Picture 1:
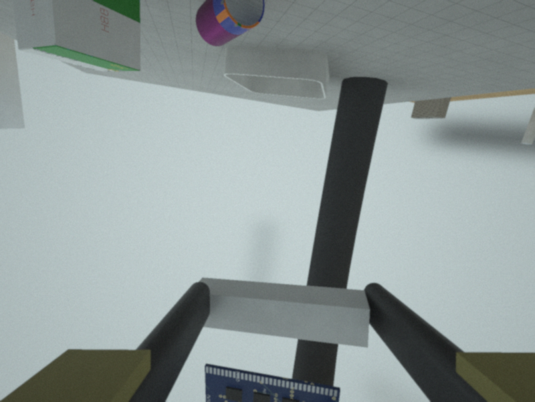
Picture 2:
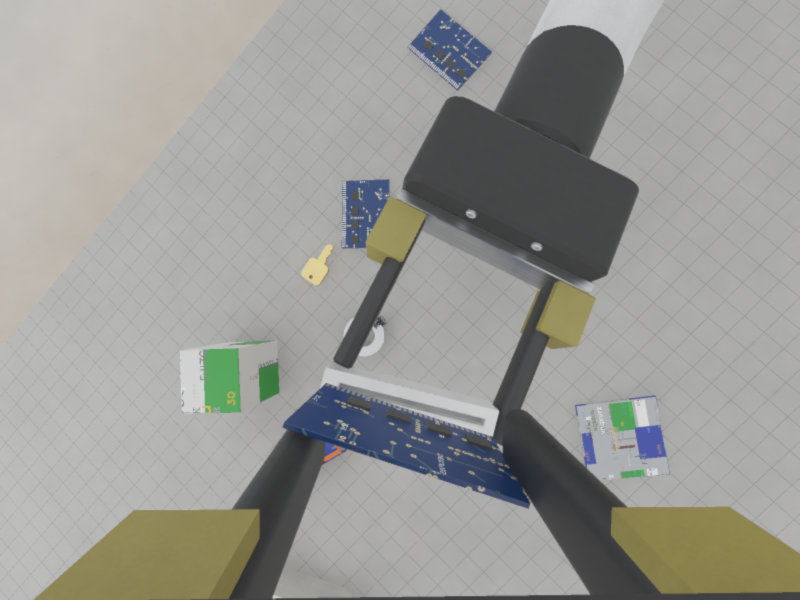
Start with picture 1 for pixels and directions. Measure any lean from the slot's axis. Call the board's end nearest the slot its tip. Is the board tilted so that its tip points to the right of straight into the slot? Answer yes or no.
yes

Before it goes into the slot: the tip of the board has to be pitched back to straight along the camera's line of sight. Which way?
Away from the lens

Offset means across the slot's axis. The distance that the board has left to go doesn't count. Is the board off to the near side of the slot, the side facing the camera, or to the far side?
near

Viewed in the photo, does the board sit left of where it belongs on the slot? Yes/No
Yes

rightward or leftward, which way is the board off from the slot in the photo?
leftward
